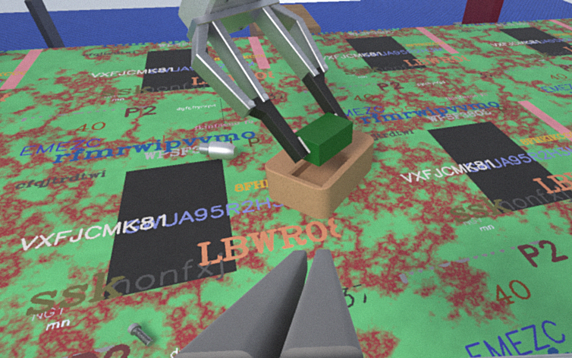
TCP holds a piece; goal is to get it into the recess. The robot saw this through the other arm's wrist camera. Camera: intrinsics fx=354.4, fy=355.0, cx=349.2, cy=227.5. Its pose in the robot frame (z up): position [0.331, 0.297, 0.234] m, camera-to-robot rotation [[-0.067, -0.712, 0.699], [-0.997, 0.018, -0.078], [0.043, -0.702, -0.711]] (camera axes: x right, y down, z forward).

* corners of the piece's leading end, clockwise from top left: (294, 155), (328, 133), (351, 143), (319, 167)
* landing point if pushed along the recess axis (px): (324, 164)
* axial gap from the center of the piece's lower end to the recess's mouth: 16.9 mm
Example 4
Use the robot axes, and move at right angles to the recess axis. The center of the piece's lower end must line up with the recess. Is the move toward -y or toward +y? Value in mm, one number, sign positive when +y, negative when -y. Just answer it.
2.5
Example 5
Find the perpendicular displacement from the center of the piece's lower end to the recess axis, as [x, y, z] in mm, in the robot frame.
[0.4, 2.5, 0.0]
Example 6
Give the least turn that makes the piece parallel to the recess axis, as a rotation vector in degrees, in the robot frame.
[0, 0, 0]
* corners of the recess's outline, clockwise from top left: (290, 173), (321, 146), (350, 156), (320, 185)
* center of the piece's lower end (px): (323, 149)
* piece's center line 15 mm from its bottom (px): (323, 134)
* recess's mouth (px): (321, 164)
